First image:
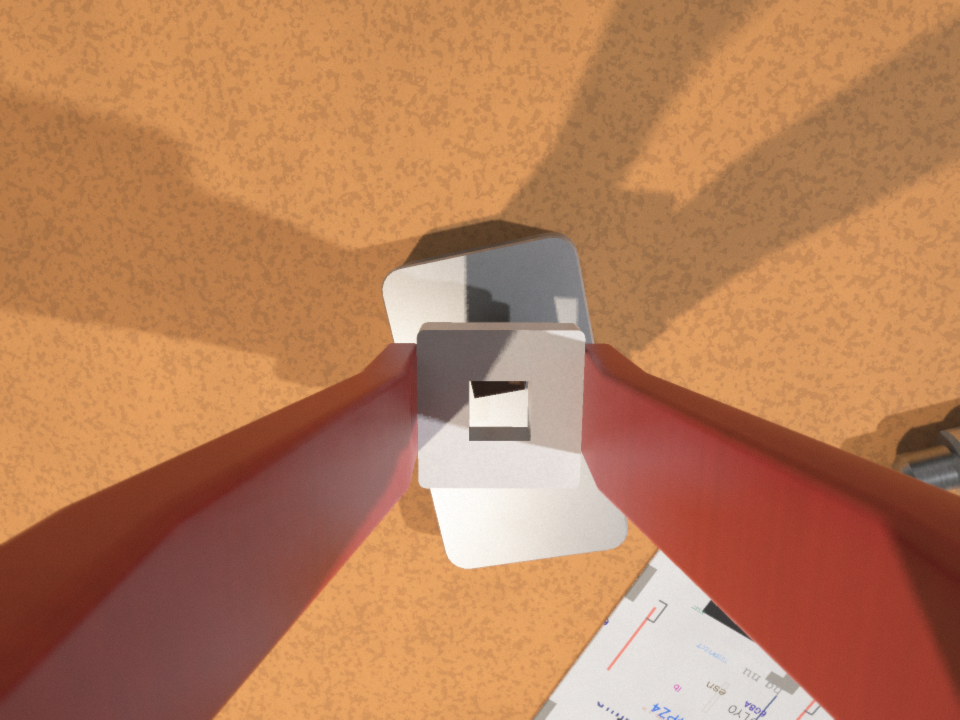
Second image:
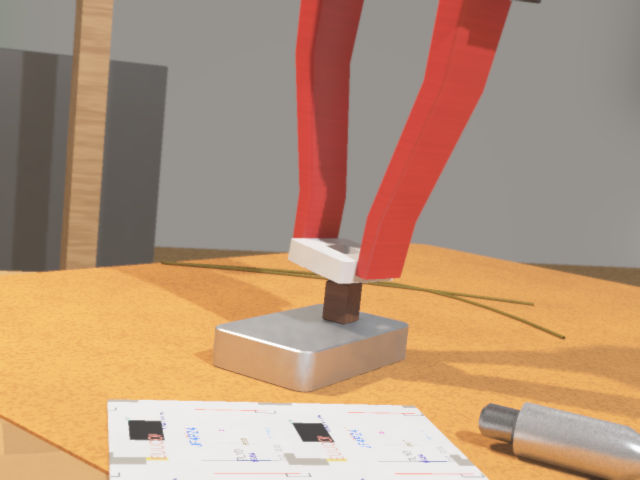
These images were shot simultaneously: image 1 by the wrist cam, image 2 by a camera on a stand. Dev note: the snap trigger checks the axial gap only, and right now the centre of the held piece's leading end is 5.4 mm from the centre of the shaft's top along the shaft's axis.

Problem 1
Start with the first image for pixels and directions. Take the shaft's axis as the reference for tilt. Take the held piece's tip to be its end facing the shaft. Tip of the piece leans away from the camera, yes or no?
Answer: Yes
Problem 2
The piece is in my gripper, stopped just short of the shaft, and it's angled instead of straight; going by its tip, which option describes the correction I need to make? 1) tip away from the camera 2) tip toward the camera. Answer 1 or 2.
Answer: 2
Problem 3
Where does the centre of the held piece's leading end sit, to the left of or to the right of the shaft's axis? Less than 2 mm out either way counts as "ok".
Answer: right
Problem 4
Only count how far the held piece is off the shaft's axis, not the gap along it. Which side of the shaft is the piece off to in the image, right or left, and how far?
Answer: Right, 3.1 mm
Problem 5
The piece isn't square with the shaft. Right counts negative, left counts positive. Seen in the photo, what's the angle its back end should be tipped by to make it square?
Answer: 6°
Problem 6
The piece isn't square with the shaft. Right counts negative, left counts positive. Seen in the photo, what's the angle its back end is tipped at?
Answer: -6°
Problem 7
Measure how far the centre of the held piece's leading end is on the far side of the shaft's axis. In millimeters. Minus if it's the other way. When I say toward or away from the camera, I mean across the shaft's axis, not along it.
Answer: +4.4
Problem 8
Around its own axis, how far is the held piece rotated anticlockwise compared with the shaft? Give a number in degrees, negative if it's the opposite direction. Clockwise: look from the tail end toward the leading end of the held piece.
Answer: -12
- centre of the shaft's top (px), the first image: (493, 370)
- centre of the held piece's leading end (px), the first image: (498, 398)
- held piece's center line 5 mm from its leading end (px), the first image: (499, 405)
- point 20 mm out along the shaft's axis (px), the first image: (484, 394)
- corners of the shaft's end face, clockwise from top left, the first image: (466, 352), (511, 344), (520, 387), (476, 395)
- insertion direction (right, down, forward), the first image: [0.10, -0.23, 0.97]
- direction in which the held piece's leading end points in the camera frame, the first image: [-0.01, -0.22, 0.98]
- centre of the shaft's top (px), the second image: (344, 280)
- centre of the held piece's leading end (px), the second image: (340, 270)
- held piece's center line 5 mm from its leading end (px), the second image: (342, 259)
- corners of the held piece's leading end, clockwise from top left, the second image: (286, 259), (341, 257), (394, 281), (339, 284)
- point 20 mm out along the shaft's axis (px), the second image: (349, 237)
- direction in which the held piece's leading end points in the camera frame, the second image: [-0.19, 0.96, 0.21]
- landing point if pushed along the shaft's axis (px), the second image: (338, 282)
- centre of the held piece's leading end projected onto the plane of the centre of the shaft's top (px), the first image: (500, 392)
